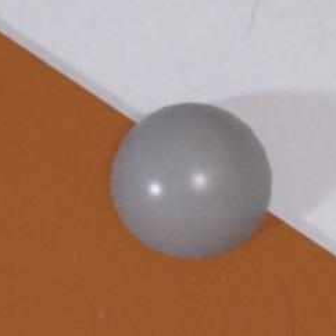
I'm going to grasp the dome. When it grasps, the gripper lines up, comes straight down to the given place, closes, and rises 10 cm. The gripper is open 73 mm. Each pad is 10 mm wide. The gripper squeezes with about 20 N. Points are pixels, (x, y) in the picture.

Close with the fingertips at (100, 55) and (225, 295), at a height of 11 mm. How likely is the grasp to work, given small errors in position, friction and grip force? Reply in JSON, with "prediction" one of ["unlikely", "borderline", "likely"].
{"prediction": "borderline"}
